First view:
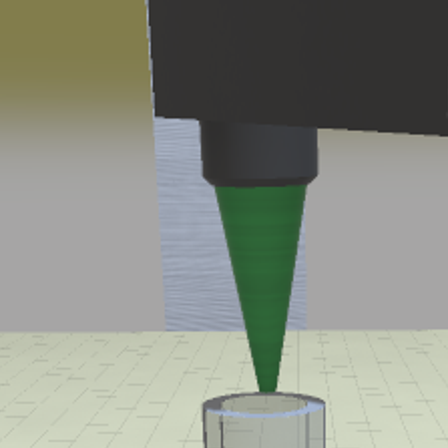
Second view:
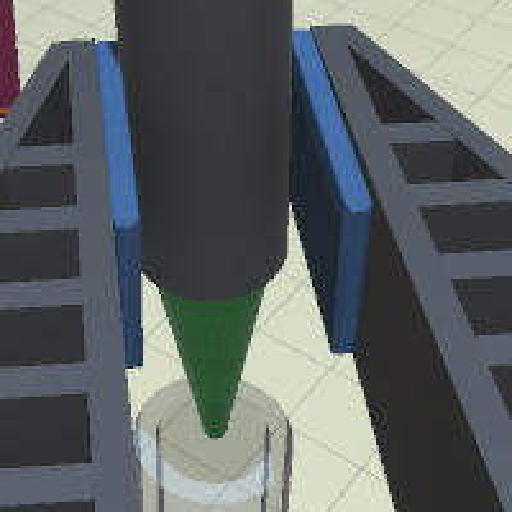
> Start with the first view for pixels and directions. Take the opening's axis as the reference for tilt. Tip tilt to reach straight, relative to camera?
2.3° toward the camera.
